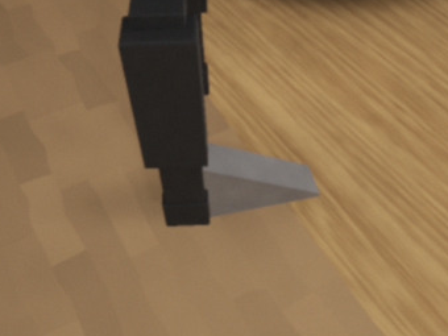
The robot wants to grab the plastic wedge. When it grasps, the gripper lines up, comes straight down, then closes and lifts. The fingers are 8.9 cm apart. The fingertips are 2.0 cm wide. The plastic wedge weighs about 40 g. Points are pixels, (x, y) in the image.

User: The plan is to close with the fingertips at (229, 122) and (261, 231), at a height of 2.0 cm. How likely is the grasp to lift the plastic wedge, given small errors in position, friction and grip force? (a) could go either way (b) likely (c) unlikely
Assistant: b
